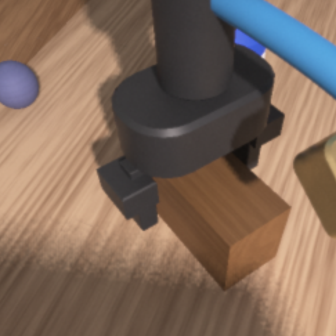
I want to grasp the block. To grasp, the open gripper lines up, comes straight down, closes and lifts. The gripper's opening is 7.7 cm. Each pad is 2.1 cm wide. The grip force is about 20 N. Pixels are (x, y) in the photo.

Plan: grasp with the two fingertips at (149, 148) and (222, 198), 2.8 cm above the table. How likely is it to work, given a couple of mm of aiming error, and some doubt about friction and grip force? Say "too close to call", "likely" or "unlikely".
unlikely
